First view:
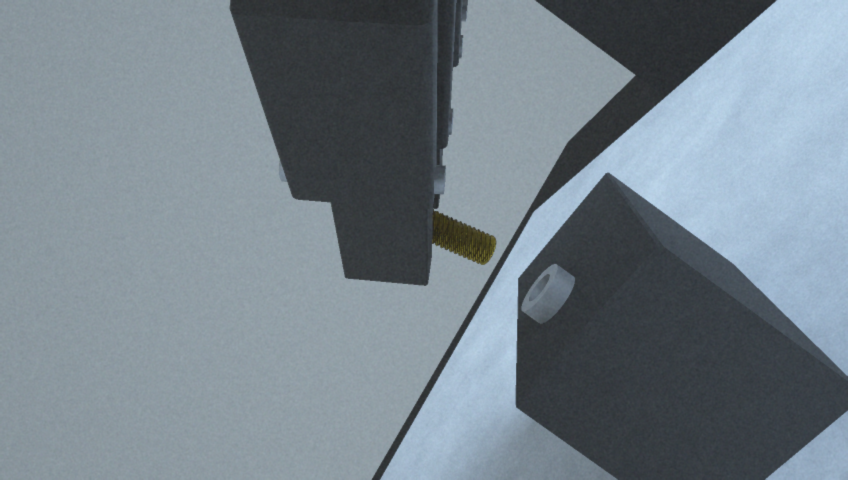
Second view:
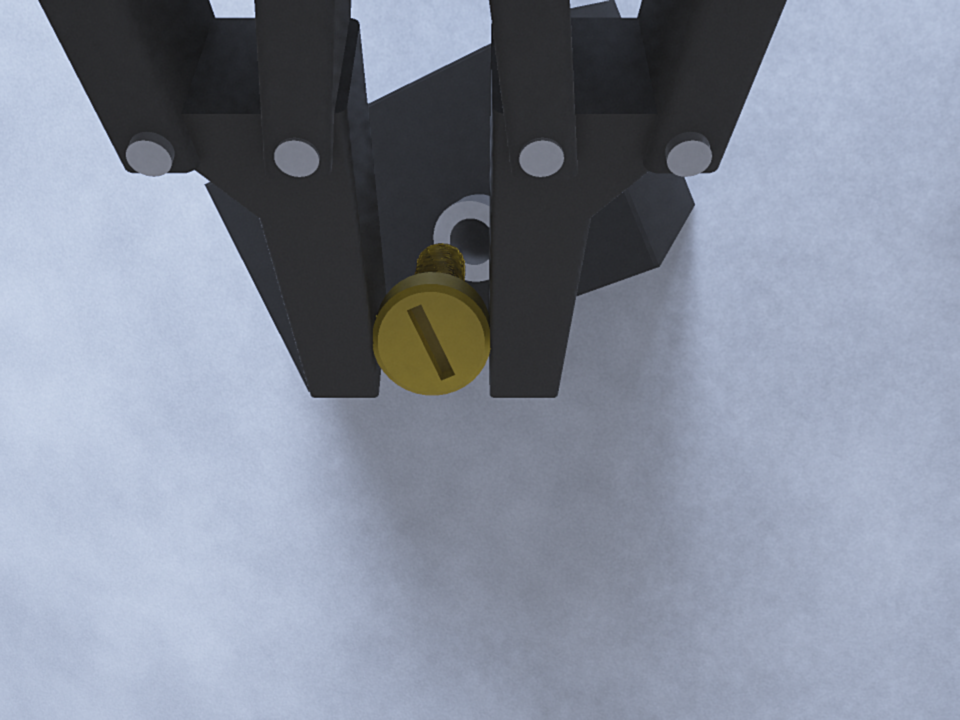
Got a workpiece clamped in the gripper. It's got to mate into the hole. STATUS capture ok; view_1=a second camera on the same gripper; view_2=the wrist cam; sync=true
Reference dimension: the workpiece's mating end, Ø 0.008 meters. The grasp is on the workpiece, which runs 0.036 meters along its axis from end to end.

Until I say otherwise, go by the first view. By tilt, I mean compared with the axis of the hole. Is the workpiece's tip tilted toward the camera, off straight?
No.

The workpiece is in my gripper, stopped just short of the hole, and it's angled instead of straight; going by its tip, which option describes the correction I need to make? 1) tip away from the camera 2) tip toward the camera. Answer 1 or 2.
2

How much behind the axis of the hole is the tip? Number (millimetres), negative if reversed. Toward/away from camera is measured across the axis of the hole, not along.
0.0

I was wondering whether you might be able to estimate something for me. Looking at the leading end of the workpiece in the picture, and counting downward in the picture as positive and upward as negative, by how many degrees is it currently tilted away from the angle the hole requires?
-11.4°

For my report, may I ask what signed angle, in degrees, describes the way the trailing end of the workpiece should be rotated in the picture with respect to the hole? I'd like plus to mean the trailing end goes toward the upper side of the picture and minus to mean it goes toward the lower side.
+11.4°
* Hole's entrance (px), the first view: (539, 287)
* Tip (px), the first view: (488, 251)
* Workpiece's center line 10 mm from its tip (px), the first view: (453, 235)
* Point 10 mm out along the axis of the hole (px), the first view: (506, 264)
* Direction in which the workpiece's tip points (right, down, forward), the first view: [0.89, 0.38, 0.27]
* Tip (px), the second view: (441, 266)
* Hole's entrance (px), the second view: (472, 241)
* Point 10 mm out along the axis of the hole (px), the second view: (452, 257)
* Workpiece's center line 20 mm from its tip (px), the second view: (436, 304)
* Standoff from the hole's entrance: 15.5 mm
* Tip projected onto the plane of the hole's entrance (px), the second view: (472, 241)
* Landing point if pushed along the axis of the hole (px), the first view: (539, 287)
